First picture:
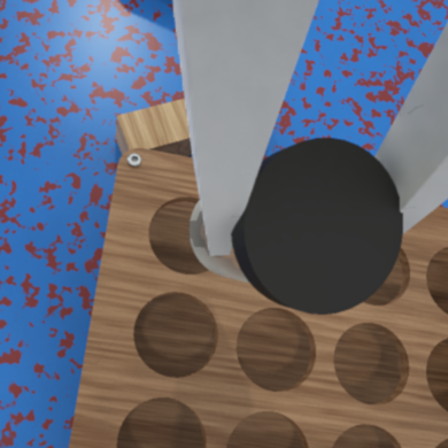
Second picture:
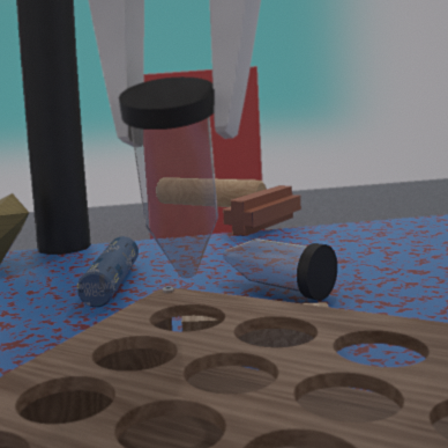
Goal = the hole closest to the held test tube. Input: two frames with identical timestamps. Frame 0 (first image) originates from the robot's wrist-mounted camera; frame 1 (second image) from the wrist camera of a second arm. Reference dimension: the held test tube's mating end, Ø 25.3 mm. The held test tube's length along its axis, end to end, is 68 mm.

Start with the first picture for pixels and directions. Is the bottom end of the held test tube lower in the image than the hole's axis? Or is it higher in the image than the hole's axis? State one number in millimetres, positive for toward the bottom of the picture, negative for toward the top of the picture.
+4
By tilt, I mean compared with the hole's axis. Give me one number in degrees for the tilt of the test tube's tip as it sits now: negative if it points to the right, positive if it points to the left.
+4.6°
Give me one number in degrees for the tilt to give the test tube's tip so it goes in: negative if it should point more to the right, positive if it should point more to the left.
-4.6°
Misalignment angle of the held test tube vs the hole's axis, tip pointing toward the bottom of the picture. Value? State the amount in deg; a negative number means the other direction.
-17.2
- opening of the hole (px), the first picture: (189, 235)
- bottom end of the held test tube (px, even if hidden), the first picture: (210, 231)
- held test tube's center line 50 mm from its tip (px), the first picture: (281, 228)
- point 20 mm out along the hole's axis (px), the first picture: (200, 215)
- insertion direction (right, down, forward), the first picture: [-0.16, 0.22, 0.96]
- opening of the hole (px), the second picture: (187, 317)
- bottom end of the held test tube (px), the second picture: (187, 273)
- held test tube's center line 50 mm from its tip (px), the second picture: (172, 144)
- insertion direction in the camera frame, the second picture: [0.07, 0.99, 0.15]
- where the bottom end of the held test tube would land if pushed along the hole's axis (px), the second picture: (190, 322)
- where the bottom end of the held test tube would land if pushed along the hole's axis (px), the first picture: (198, 247)
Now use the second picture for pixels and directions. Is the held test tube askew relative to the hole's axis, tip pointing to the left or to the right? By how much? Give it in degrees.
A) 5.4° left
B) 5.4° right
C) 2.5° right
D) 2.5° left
C
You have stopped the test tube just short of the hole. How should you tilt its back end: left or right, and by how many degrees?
Right, 2.5°
